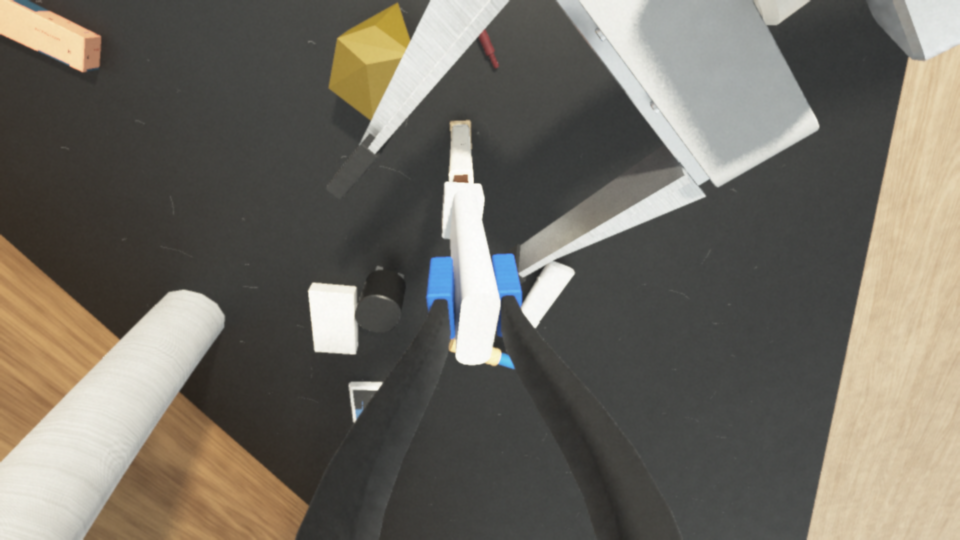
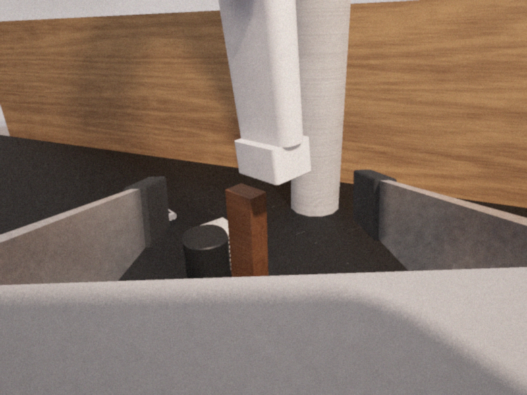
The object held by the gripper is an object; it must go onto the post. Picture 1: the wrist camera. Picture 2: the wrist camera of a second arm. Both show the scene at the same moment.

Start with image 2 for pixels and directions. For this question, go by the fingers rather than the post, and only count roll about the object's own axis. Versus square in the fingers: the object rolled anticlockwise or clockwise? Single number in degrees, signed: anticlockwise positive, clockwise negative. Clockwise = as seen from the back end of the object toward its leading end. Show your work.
Across its leading end, its midline runs from [256, 179] to [291, 165]
Square in the fingers, that would run from [258, 179] to [288, 164]
So it's rolled about 8° clockwise
Final answer: -8

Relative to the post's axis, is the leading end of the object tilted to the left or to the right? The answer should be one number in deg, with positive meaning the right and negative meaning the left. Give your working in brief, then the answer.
Leading end at [274, 172]
50 mm back along its center line: [256, 16]
If it were straight, that would be at [271, 15]
The difference has a component of 15.0 px to the left
At about 3.34 px/mm, that's 15.0 / 3.34 = 4.5 mm
Its back end leans asin(4.5 / 50) = 5° that way, so its leading end points to the right
Final answer: 5

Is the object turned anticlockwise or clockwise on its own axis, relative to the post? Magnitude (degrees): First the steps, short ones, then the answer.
Across its leading end, its midline runs from [256, 179] to [291, 165]
Matched to the post, that would run from [258, 179] to [288, 164]
So it's rolled about 8° clockwise
Final answer: 8 deg clockwise

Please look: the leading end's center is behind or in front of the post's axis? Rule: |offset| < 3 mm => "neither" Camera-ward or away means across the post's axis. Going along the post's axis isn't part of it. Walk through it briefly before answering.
Image 2: leading end at [274, 172], post at [245, 190]
Image 1: leading end at [461, 204], post at [461, 224]
Let g be the gap along the axis, d the offset away from image 2's camera, and s the offset to the right in image 2
s ≈ 11.0 mm
In image 2 it looks 6.1 mm out along the axis: 0.92 g + 0.39 d - 0.02 s = 6.1
In image 1 it looks -0.3 mm across the axis (right is positive): -0.69 d - 0.73 s = -0.3
Solving: g = 11.6 mm, d = -11.2 mm
Final answer: in front

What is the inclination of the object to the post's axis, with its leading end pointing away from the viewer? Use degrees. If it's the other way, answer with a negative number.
-1
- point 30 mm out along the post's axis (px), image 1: [462, 255]
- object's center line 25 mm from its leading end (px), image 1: [464, 234]
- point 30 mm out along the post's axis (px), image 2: [241, 114]
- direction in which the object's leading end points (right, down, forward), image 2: [0.12, 0.91, 0.40]
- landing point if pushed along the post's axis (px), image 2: [274, 202]
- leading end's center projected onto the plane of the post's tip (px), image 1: [461, 194]
